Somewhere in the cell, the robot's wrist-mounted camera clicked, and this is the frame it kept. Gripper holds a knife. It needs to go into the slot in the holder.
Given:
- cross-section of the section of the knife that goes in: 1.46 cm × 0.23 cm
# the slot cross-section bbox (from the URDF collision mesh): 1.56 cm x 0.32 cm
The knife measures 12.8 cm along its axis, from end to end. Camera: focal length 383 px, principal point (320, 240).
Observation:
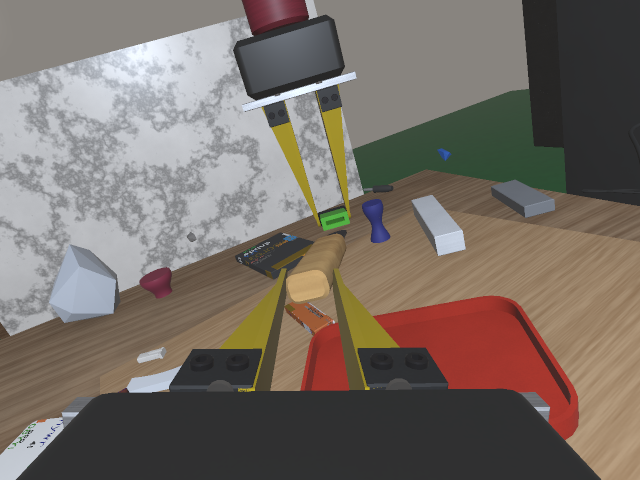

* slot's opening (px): (335, 221)
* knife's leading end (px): (338, 231)
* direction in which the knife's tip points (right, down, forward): [0.16, -0.23, 0.96]

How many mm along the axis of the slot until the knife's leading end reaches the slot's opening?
Unclear when looking along the axis: probably 0 to 34 mm. A side view would settle it.
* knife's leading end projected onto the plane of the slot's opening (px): (336, 227)
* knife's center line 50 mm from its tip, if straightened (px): (344, 244)
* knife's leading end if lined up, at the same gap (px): (337, 225)

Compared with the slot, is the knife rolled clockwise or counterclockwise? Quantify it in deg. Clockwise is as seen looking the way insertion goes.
counterclockwise, 1°

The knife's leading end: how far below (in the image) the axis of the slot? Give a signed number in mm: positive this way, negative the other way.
5.0

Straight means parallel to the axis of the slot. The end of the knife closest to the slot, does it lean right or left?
It leans right.

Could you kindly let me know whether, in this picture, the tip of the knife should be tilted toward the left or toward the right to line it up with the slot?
The tip should be tilted toward the left.

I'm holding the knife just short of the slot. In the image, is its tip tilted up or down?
Up

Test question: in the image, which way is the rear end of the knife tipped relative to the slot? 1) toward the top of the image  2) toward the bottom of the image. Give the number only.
2

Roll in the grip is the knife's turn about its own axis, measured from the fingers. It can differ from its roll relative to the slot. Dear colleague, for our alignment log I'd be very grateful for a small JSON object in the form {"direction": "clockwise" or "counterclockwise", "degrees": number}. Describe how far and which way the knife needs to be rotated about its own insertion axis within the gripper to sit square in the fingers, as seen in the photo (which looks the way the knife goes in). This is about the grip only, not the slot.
{"direction": "clockwise", "degrees": 17}

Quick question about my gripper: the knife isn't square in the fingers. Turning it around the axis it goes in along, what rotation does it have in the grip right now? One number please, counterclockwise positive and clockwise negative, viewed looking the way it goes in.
17°
